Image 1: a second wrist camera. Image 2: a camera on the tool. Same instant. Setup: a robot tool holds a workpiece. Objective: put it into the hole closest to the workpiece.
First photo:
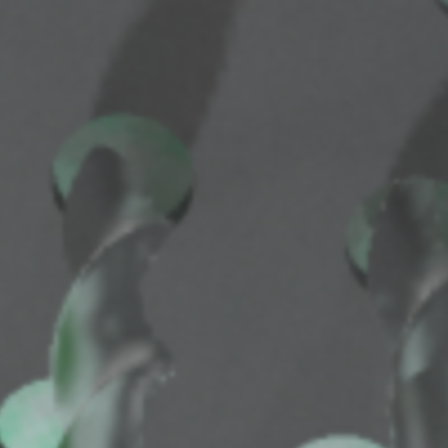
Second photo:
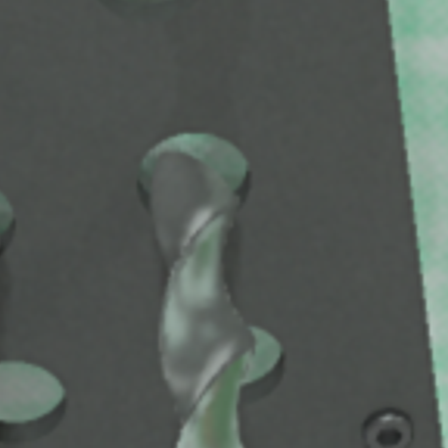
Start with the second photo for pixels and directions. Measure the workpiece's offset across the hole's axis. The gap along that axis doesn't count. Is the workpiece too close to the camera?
Yes.
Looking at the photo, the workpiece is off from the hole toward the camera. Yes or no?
Yes
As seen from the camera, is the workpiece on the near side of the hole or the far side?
near
